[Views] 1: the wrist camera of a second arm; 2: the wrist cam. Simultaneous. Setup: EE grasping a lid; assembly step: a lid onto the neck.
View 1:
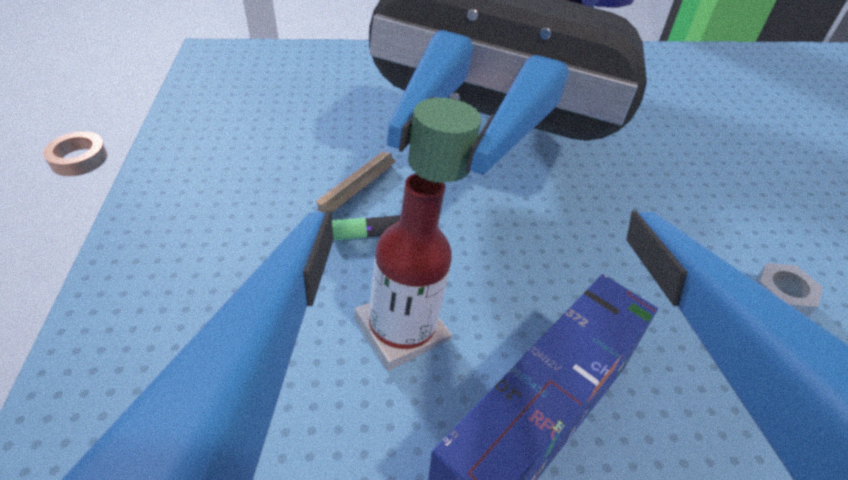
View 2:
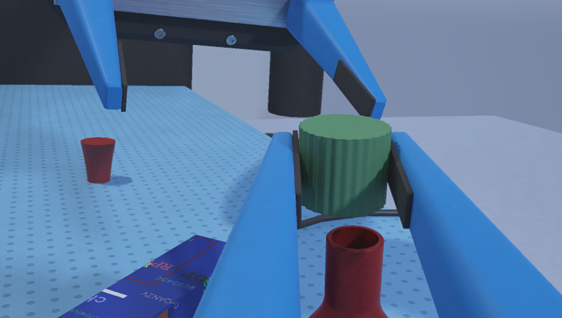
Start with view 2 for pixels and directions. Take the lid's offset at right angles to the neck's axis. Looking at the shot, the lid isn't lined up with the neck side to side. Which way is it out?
Left
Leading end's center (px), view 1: (439, 163)
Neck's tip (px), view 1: (425, 183)
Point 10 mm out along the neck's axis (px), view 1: (429, 160)
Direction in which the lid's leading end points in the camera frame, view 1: [-0.12, 0.73, 0.67]
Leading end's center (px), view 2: (341, 198)
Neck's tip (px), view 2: (354, 237)
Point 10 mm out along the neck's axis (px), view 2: (356, 201)
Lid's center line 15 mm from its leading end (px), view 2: (344, 141)
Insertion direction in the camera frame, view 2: [0.00, 0.94, 0.33]
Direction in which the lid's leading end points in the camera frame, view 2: [-0.01, 0.94, 0.33]
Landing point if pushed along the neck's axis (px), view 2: (339, 236)
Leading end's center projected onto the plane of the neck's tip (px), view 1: (435, 187)
